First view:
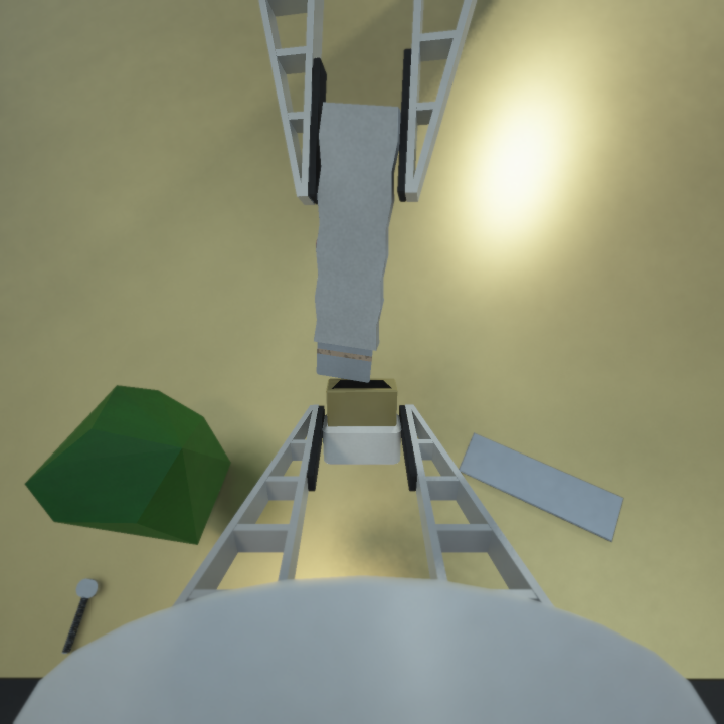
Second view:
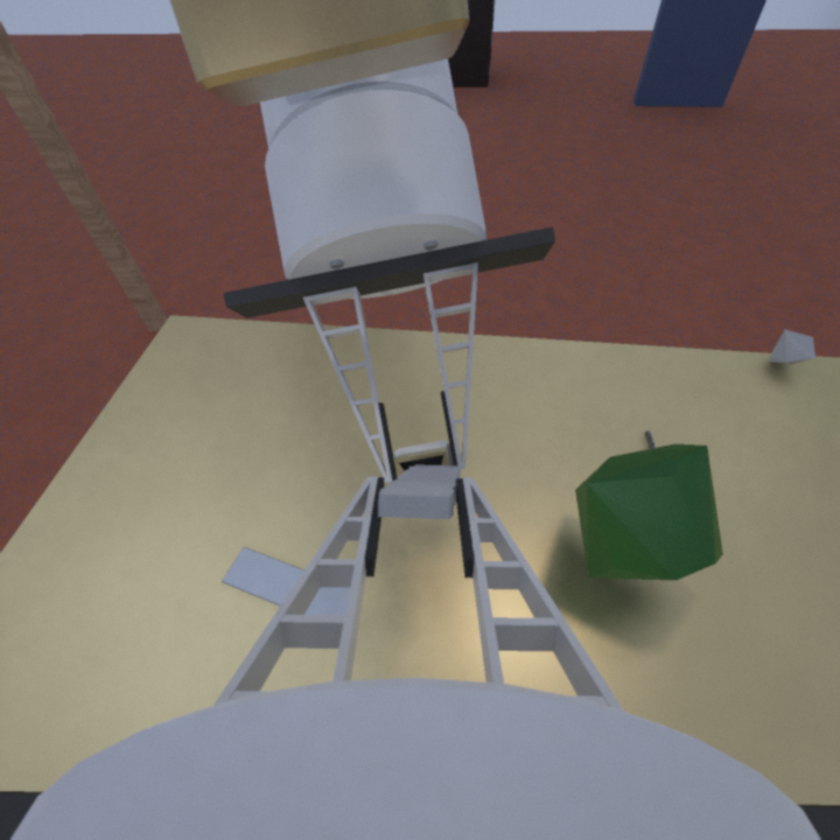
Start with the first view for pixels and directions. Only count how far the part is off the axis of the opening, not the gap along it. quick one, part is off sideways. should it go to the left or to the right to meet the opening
to the right

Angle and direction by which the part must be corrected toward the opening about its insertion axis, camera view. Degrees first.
11° counterclockwise

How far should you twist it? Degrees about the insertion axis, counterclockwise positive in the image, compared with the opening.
+11

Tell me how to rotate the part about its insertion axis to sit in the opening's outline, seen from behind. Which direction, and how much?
Counterclockwise, 11 degrees

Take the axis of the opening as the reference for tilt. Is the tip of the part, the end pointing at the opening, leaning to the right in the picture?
No

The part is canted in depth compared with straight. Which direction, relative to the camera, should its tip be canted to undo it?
Toward the camera

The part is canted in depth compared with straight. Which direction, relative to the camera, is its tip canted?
Away from the camera

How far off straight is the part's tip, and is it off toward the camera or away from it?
3°, away from the camera

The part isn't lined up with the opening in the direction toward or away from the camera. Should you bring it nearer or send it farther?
Nearer
